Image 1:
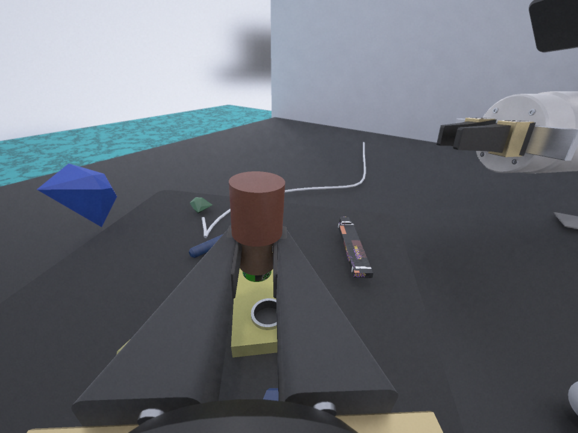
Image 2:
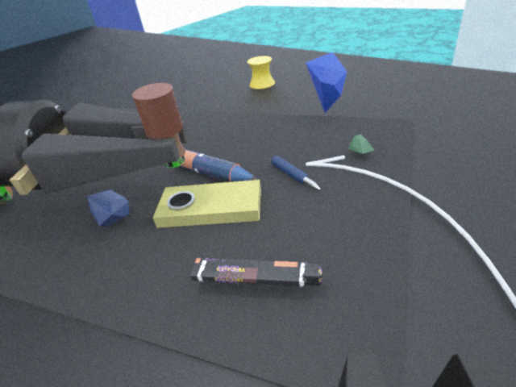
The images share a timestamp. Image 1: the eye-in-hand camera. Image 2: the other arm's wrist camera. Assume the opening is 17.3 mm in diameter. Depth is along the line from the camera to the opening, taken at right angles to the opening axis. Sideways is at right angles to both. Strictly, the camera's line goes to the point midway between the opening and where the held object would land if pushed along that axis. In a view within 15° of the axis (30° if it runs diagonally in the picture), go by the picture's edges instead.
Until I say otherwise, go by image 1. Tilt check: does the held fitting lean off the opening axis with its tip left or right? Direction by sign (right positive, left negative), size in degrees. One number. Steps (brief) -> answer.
Tip at [257, 272]
50 mm back along its center line: [257, 187]
If it were straight, that would be at [252, 188]
The difference has a component of 4.3 px right
At about 2.25 px/mm, that's 4.3 / 2.25 = 1.9 mm
Its rear end leans asin(1.9 / 50) = 2° that way, so its tip points left
Answer: -2

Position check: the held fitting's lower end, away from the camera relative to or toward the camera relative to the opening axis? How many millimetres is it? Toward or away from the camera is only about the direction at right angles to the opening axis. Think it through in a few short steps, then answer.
Image 1: tip at [257, 272], opening at [268, 311]
Image 2: tip at [174, 161], opening at [180, 199]
Let g be the gap along the axis, d the offset away from image 1's camera, and s the offset to the right in image 1
s ≈ -5.6 mm
In image 1 it looks 20.5 mm out along the axis: 0.63 g + 0.78 d + 0.02 s = 20.5
In image 2 it looks 27.3 mm out along the axis: 0.82 g - 0.24 d - 0.52 s = 27.3
Solving: g = 30.3 mm, d = 1.9 mm
Answer: Away, 1.9 mm

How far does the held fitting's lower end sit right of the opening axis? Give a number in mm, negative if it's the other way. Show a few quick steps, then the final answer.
Tip at [257, 272], opening at [268, 311]
Gap along the axis ≈ 30.3 mm
Pushed straight in, it lands at [258, 309]
Its miss has a component of 9.4 px left
Scale that way ≈ 1.68 px/mm
Offset = 9.4 / 1.68 = 5.6 mm
Answer: -5.6

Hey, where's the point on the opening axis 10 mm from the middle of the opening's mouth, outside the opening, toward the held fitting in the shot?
[268, 300]

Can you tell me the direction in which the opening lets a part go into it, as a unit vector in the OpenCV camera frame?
[-0.03, 0.86, 0.52]

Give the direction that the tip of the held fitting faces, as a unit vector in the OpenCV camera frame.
[-0.06, 0.87, 0.49]

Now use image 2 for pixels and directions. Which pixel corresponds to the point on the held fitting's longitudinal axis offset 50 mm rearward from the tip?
[153, 95]

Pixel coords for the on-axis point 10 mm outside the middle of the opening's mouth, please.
[177, 189]

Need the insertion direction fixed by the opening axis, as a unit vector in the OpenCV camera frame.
[0.13, 0.79, 0.60]

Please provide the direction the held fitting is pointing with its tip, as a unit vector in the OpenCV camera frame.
[0.10, 0.77, 0.63]

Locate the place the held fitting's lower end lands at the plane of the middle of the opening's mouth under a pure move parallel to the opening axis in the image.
[185, 194]
